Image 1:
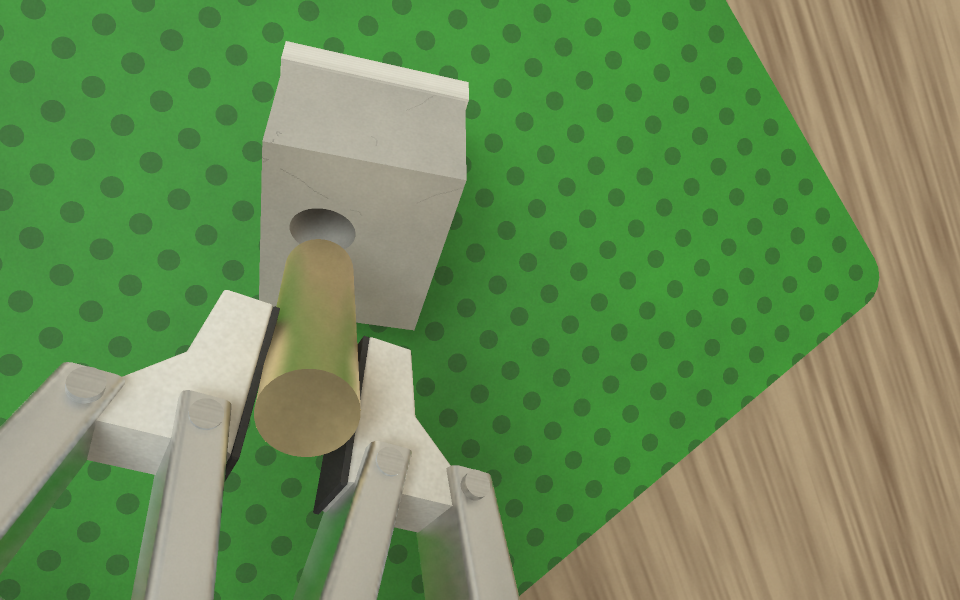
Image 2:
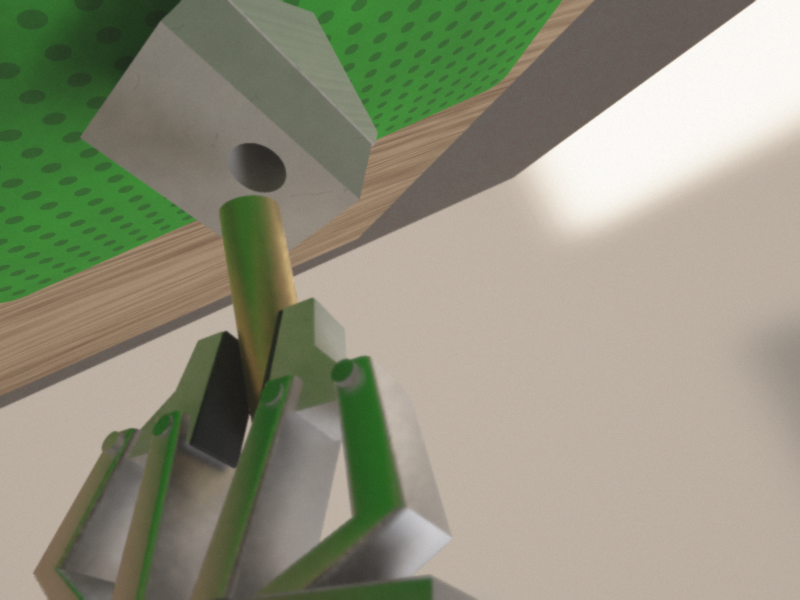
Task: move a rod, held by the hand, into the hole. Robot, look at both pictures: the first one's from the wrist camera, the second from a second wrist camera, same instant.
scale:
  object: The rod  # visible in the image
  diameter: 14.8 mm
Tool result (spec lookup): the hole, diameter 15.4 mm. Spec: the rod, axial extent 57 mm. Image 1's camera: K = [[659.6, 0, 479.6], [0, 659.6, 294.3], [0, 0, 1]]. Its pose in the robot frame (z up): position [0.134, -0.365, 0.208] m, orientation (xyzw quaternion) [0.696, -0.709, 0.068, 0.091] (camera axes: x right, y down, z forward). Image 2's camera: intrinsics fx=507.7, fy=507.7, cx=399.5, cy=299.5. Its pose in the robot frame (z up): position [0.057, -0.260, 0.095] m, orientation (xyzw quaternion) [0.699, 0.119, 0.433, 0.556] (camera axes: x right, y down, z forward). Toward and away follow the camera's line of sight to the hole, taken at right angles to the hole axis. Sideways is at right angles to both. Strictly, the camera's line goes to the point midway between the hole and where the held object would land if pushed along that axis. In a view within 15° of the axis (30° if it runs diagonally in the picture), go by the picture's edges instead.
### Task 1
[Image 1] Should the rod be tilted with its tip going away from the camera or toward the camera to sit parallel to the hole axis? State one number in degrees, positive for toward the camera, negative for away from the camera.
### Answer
30.4

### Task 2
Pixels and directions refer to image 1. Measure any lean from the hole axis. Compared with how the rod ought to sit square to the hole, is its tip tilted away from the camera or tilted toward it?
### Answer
Away from the camera

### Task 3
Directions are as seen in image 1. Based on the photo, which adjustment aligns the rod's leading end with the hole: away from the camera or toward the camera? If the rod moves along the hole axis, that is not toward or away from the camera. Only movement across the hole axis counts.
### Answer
away

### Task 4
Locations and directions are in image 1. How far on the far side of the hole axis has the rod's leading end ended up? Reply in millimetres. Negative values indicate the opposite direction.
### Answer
-2.9

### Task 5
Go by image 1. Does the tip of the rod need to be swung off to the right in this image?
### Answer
Yes.

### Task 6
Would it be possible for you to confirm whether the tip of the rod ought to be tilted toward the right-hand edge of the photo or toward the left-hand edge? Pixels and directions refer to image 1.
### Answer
It ought to be tilted toward the right-hand edge.

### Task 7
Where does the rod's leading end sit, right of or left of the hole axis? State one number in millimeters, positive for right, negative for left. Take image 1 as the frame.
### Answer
0.7
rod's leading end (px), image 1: [319, 270]
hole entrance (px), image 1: [322, 231]
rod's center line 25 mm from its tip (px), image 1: [315, 318]
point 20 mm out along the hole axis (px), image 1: [311, 298]
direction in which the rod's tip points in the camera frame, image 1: [-0.19, -0.39, 0.90]
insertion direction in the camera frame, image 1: [-0.02, -0.79, 0.61]
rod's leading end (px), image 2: [249, 211]
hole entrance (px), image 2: [257, 168]
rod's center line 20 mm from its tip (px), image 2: [262, 284]
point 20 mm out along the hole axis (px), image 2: [235, 216]
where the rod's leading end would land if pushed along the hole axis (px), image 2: [264, 177]
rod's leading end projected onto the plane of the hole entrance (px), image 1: [327, 223]

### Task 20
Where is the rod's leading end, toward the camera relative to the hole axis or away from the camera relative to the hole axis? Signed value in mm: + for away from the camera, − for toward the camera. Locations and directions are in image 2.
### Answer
1.6

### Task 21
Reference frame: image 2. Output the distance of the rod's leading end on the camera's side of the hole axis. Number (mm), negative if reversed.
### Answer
-1.6

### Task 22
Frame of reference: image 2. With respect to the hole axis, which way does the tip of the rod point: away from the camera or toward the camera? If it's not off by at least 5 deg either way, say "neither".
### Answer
toward

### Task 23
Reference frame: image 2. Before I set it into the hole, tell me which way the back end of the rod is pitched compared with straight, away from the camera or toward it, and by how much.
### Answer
Away from the camera by 12.3°
